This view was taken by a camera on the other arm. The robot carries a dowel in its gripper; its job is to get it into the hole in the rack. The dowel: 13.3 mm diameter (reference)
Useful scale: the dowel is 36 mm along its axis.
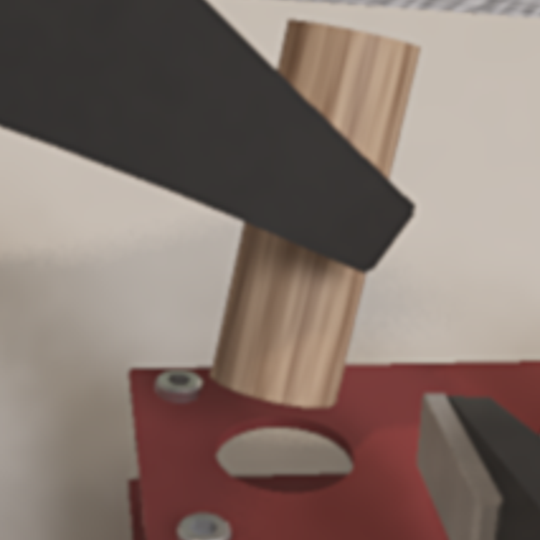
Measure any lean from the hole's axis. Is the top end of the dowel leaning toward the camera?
No
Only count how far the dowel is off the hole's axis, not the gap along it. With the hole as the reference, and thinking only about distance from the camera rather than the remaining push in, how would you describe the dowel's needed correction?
Further from the camera
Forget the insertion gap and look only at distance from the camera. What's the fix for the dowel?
Move it away from the camera.
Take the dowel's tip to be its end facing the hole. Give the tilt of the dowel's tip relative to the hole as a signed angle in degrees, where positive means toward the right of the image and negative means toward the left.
-8°
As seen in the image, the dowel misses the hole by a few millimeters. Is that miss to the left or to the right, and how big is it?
To the left, 1.8 mm
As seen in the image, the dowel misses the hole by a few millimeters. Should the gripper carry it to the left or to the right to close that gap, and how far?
To the right, 1.8 mm
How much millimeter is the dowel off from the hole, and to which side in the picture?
1.8 mm to the left
